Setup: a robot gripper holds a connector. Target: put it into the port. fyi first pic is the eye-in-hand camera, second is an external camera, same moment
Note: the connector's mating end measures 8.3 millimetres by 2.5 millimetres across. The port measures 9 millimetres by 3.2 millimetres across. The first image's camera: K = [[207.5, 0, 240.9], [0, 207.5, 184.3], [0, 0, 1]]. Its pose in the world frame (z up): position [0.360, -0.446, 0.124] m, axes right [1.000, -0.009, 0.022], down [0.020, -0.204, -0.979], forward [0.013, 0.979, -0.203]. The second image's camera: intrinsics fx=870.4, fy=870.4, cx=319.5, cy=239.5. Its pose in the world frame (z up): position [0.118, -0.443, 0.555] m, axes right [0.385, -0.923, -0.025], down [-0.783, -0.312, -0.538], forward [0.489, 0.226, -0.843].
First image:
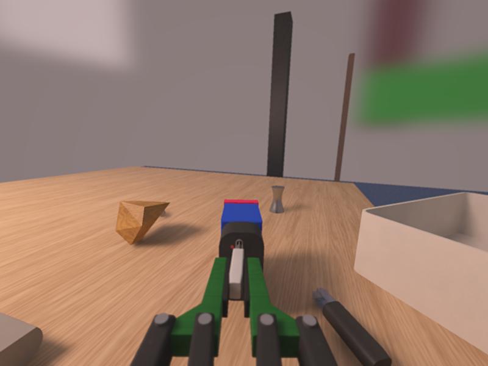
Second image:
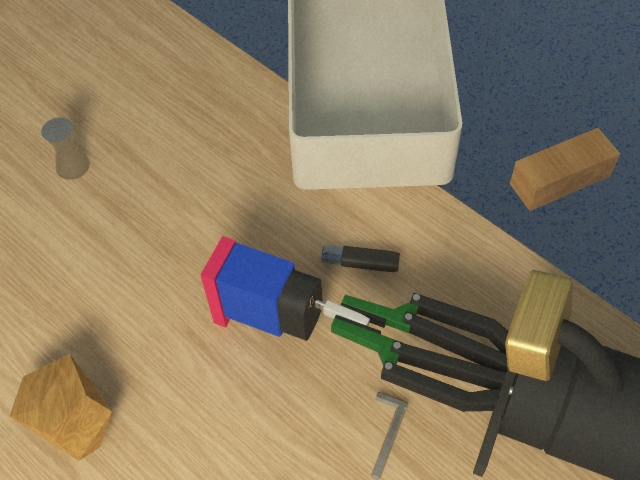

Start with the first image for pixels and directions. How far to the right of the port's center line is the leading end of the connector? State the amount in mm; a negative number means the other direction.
-0.1

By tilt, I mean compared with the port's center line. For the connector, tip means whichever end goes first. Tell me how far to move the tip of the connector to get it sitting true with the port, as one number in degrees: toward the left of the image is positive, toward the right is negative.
3°

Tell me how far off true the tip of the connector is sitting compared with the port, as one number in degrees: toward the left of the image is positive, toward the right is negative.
-3°

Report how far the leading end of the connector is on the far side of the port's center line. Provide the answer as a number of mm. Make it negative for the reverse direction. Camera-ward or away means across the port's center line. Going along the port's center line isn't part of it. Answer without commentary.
0.8
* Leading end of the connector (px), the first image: (239, 250)
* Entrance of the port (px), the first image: (239, 246)
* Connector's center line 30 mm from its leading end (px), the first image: (235, 281)
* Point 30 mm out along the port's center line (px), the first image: (239, 276)
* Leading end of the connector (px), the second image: (315, 303)
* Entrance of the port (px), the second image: (311, 301)
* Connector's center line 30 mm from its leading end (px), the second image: (357, 320)
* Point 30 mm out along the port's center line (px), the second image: (354, 316)
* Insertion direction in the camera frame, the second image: [-0.92, -0.31, 0.23]
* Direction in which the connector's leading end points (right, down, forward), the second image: [-0.90, -0.35, 0.25]
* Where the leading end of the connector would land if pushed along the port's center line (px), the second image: (311, 301)
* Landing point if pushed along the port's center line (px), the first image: (239, 247)
